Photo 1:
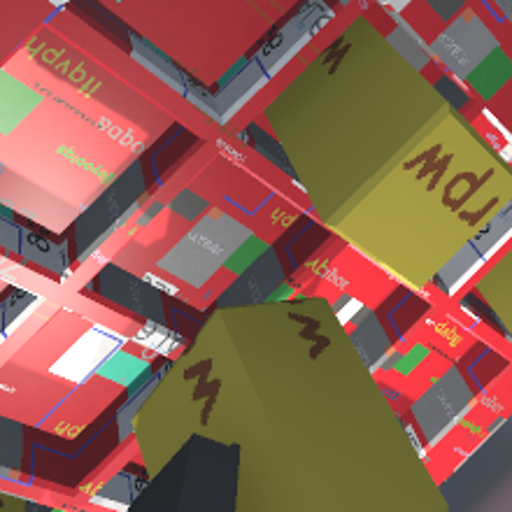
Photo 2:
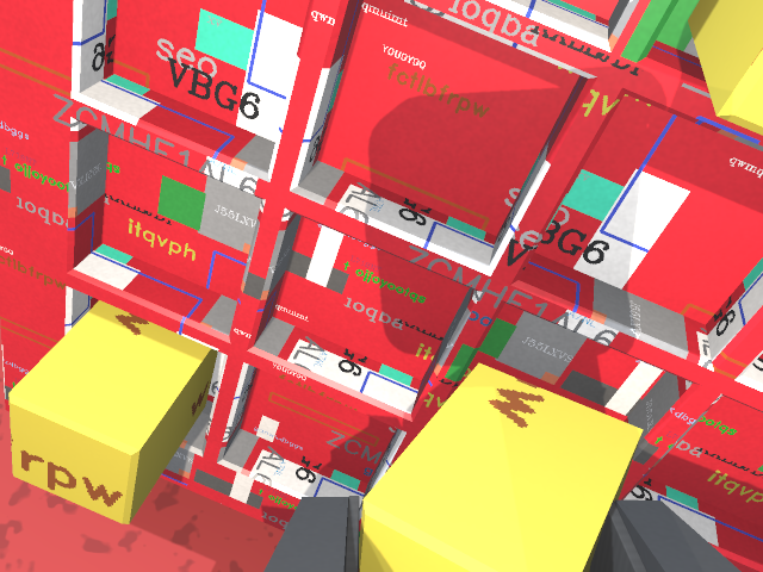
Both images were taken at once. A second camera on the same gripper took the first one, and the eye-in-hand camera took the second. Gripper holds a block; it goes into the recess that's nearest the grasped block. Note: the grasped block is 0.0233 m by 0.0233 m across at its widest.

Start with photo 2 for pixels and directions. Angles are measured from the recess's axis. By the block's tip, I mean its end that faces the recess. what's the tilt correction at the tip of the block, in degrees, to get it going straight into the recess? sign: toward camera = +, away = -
+8°

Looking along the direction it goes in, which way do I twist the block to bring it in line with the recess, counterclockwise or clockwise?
Twist it 16° clockwise.

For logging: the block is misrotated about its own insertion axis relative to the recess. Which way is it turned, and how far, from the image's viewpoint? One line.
counterclockwise 16 degrees

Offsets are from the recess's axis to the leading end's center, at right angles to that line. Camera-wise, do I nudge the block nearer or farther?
farther

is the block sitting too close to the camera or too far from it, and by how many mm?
too close to the camera, 4.2 mm

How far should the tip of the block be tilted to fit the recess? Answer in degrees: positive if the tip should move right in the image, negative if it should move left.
-16°

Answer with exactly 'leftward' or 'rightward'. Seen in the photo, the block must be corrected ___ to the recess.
rightward
